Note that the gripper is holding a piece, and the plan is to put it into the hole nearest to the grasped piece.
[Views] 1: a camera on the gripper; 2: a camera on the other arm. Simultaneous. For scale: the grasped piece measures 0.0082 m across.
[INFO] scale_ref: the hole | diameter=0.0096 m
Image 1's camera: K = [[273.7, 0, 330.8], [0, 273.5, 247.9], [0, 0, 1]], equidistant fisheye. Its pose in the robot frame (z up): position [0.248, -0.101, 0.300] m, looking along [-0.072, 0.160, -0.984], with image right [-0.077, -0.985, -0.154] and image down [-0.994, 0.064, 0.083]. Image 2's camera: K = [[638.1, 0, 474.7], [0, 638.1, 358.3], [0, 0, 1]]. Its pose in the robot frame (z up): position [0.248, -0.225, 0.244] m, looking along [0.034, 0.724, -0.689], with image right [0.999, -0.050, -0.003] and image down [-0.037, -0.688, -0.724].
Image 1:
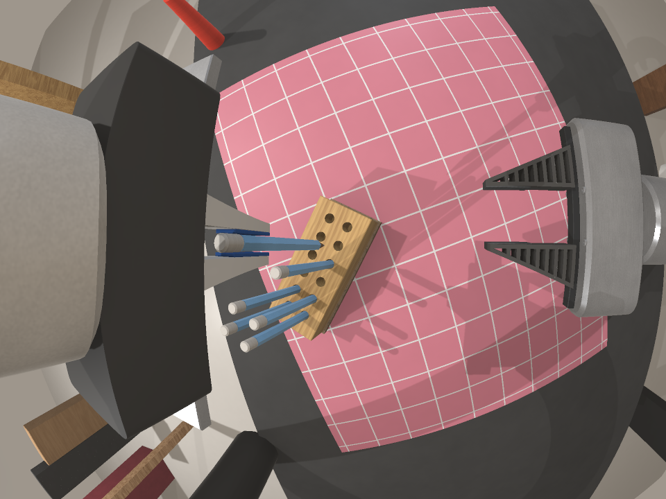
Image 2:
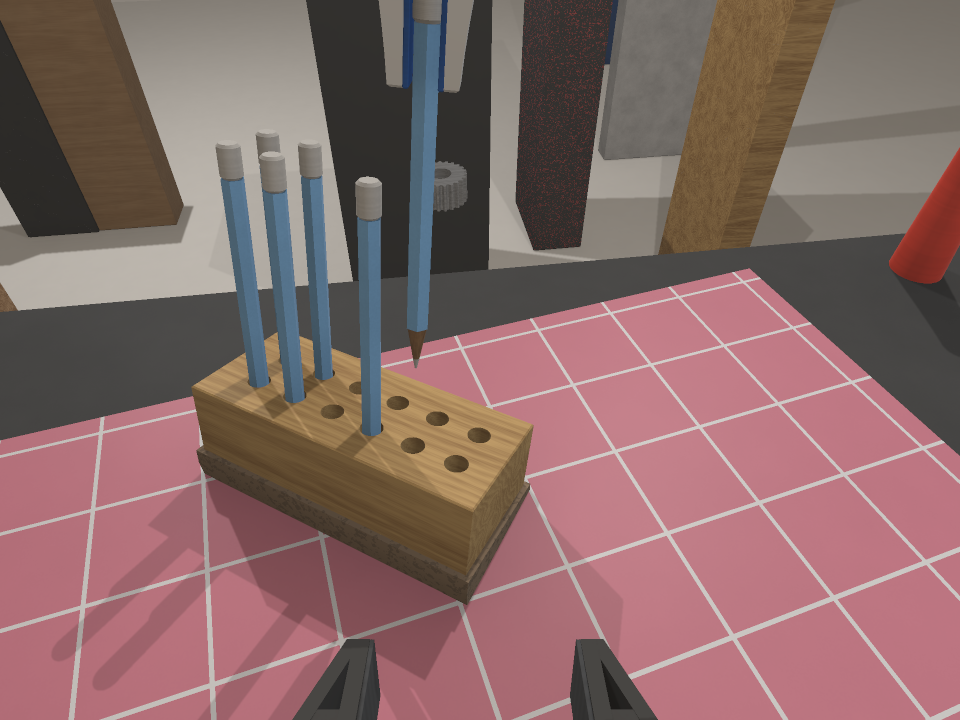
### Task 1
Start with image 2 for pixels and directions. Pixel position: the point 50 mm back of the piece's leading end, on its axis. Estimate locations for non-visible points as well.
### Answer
(420, 238)

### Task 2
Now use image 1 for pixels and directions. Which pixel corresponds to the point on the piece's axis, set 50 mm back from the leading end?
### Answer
(297, 244)

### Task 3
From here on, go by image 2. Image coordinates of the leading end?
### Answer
(415, 367)

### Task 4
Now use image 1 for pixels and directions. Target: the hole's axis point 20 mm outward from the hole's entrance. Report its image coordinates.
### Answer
(331, 245)

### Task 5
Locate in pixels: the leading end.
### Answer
(324, 245)

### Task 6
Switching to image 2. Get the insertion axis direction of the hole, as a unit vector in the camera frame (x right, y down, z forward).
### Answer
[-0.08, 0.83, 0.56]

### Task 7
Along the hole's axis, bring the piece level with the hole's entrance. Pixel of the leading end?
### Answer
(413, 444)

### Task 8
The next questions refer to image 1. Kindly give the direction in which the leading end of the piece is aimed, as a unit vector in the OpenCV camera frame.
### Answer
[0.32, 0.00, 0.95]

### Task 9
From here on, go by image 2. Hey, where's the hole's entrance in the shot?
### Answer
(412, 445)

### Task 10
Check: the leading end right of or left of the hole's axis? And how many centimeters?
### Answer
0.0 cm

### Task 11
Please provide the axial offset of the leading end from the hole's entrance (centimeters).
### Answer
3.7 cm

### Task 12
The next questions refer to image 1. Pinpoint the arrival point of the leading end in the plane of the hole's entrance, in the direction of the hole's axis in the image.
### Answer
(337, 245)

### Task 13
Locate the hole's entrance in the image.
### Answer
(338, 245)
